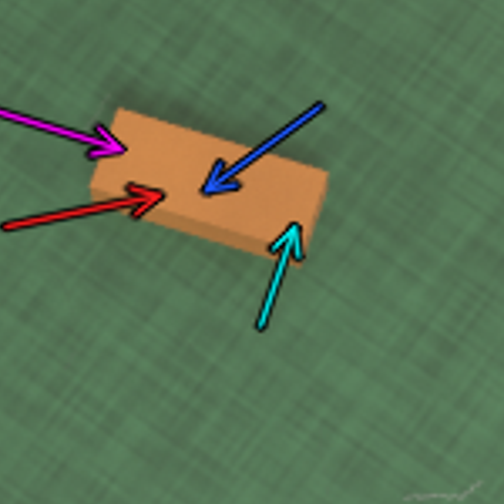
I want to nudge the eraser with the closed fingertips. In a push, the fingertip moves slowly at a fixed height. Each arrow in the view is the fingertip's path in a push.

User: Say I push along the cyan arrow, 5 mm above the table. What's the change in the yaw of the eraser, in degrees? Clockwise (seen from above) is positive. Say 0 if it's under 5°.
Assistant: -30
